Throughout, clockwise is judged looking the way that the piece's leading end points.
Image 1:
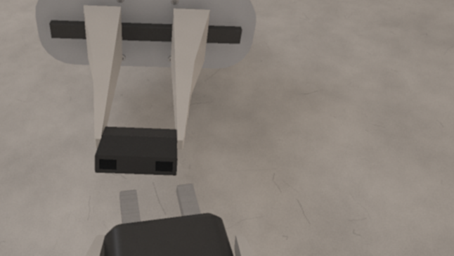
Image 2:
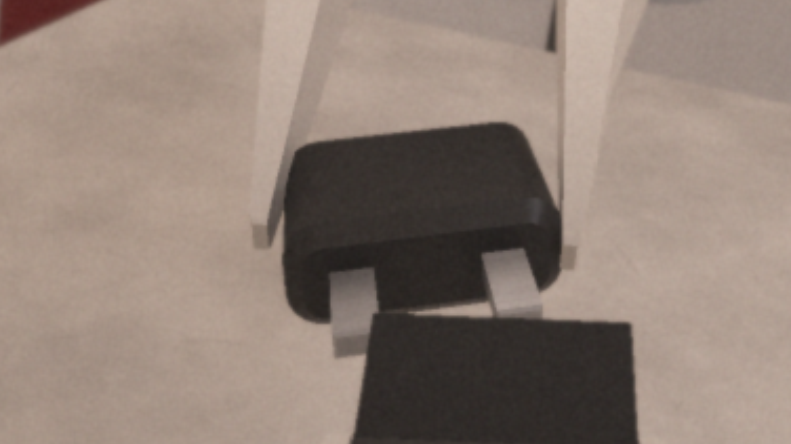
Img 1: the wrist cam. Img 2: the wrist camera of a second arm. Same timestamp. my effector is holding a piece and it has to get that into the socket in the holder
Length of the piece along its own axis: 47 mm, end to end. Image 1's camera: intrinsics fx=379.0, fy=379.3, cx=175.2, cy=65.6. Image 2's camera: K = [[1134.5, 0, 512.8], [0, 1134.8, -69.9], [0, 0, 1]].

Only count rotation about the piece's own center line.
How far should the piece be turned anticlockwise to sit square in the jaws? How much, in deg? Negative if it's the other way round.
+6
